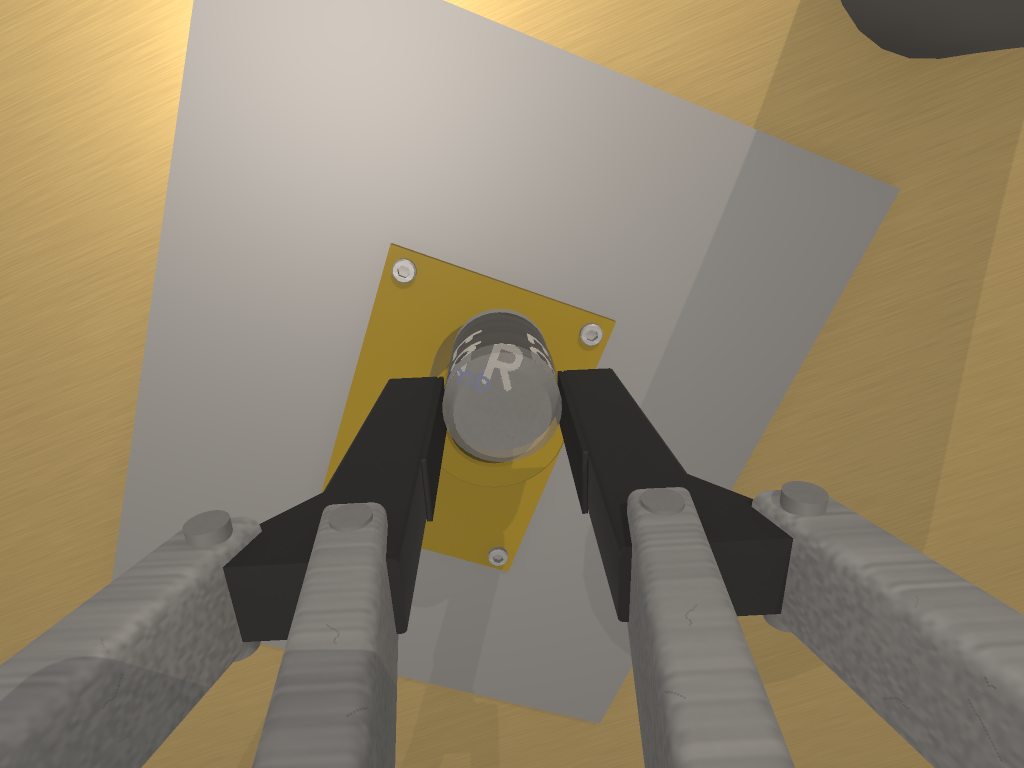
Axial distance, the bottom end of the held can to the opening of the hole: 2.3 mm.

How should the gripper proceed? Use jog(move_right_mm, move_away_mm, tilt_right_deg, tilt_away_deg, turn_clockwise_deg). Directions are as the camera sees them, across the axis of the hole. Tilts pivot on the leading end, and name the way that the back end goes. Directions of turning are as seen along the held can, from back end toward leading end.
jog(-1.7, 19.0, 0, 0, 0)
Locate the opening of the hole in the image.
(494, 423)
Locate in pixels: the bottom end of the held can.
(499, 352)
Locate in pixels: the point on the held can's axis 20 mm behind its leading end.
(501, 384)
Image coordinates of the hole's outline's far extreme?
(495, 464)
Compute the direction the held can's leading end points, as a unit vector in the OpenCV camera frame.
[-0.03, -0.37, 0.93]
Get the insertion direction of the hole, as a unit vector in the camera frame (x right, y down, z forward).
[-0.03, -0.37, 0.93]
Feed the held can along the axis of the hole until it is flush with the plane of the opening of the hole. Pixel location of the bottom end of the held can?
(499, 349)
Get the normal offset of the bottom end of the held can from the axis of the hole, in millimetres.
19
